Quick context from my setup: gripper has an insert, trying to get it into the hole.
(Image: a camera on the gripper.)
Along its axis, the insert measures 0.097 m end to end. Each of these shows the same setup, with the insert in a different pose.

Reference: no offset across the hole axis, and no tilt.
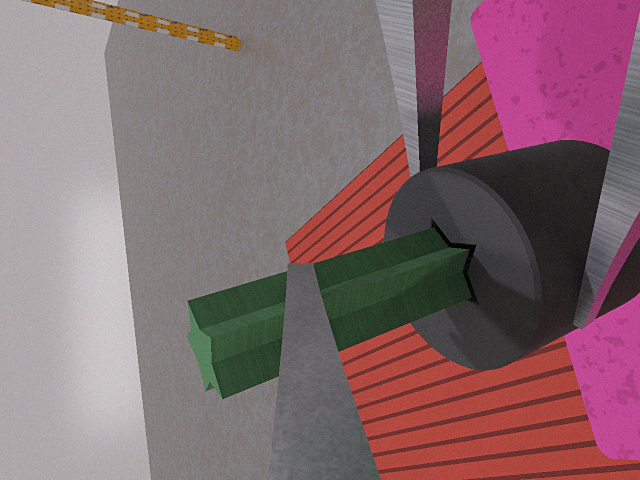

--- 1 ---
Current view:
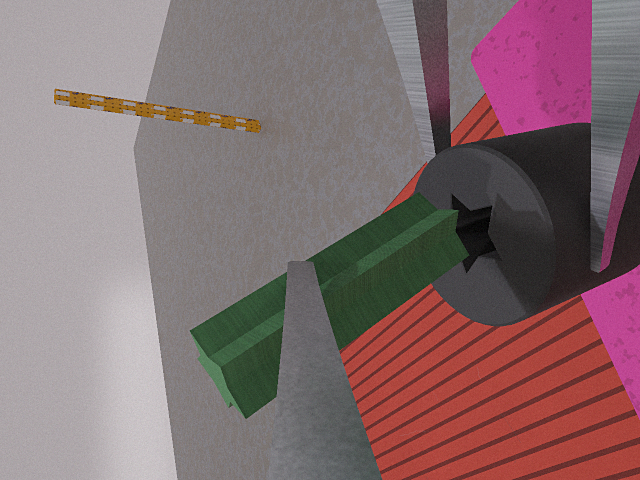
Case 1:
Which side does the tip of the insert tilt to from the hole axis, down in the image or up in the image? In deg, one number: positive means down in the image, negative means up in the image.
-14
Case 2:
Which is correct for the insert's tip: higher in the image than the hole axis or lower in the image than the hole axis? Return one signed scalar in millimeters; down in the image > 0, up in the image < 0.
-6
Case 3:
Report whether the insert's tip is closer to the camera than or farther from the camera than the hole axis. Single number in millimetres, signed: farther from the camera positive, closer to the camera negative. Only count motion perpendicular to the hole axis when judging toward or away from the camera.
-14
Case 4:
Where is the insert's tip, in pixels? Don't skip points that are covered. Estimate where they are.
(437, 228)

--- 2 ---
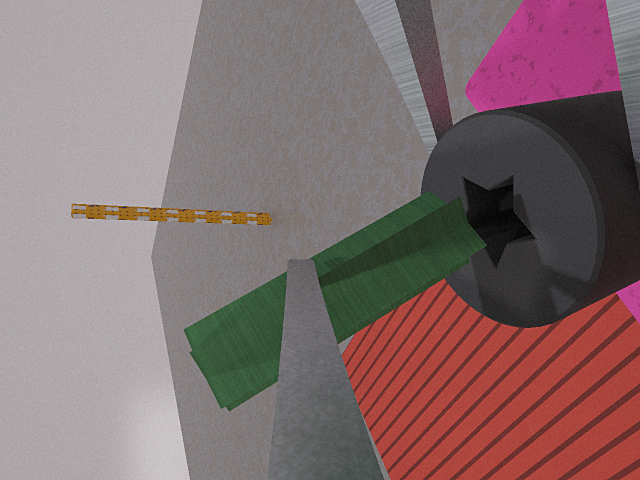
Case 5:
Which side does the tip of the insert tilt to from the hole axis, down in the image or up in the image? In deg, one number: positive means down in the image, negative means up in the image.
-13
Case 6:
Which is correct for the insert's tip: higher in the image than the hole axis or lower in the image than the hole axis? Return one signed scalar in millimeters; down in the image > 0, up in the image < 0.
-1
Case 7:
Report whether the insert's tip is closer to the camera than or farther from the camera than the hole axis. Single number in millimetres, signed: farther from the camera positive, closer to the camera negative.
2
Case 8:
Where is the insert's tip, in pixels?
(455, 225)

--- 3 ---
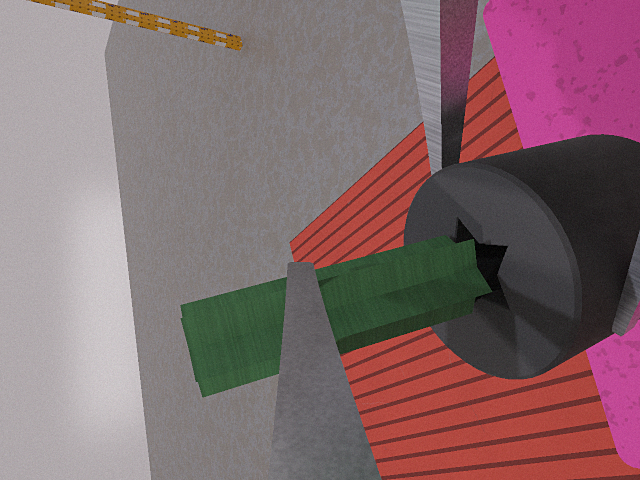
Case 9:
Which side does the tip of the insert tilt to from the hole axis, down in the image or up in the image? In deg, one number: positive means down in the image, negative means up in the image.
4
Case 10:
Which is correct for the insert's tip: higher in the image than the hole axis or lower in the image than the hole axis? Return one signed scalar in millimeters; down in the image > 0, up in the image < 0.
0
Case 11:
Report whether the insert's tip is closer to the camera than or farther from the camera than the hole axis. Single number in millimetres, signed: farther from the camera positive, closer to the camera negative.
0
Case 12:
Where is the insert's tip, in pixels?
(465, 271)

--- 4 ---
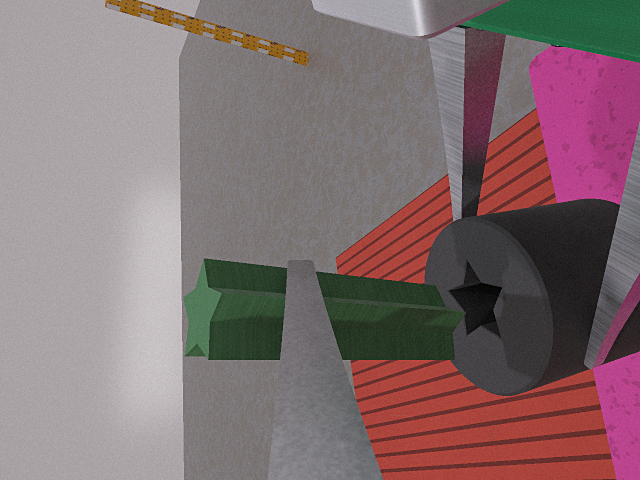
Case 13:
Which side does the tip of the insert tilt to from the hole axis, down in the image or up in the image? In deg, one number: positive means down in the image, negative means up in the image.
12
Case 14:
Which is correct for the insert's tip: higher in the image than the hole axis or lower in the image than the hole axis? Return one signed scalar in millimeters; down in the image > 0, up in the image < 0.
5
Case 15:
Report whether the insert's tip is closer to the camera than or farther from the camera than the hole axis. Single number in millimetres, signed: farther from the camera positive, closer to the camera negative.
-13
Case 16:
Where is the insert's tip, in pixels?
(436, 325)

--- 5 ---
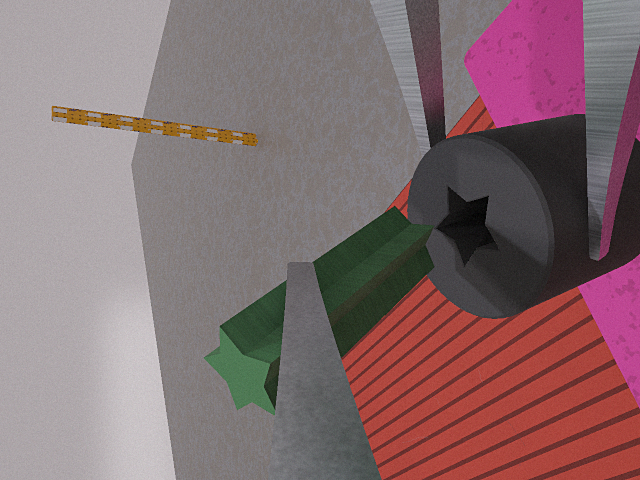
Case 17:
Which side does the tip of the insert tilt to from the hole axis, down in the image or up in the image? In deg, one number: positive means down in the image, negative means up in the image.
-14
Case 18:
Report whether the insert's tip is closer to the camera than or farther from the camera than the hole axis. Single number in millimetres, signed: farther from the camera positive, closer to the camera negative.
8
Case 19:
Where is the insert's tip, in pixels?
(406, 240)

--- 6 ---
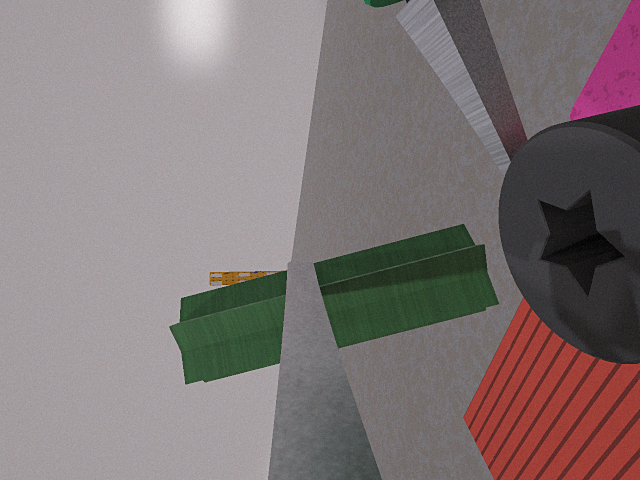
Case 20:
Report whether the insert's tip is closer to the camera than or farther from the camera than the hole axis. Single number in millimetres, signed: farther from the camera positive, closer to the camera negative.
6
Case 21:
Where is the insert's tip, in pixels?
(479, 269)

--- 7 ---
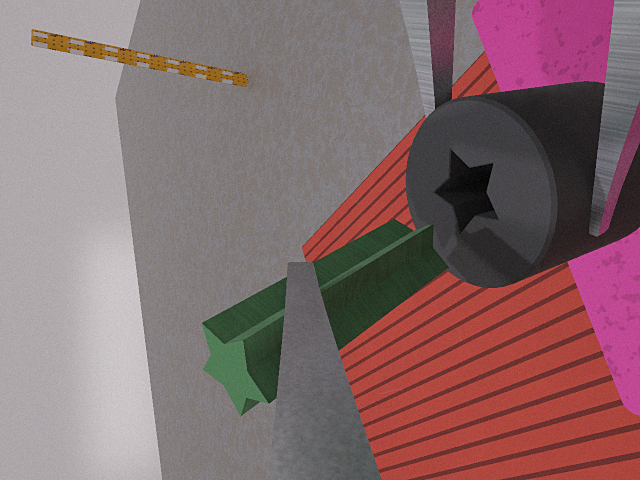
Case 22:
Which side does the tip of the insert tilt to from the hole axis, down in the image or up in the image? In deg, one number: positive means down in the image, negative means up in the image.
-9
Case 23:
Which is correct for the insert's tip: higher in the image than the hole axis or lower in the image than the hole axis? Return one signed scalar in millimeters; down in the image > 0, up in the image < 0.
17
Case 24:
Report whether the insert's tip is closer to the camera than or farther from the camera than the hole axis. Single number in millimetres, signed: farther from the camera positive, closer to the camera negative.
12
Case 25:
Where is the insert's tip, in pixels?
(415, 250)
